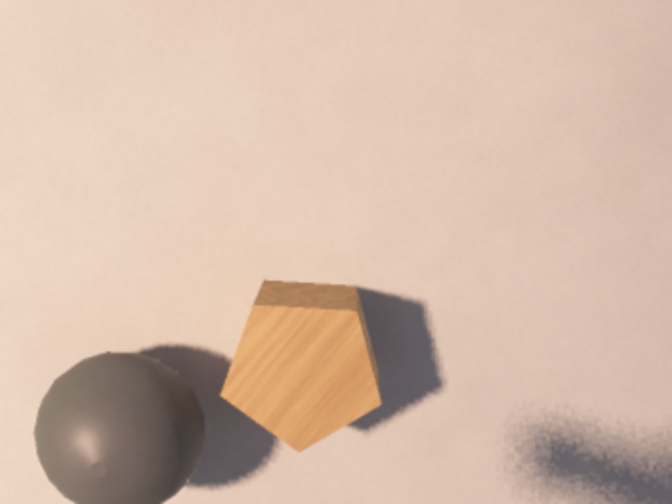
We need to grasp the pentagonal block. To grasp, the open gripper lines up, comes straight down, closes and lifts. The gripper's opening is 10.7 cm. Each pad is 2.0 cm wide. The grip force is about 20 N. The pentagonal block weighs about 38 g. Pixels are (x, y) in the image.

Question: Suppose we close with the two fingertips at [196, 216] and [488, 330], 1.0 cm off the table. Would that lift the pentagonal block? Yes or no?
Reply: No
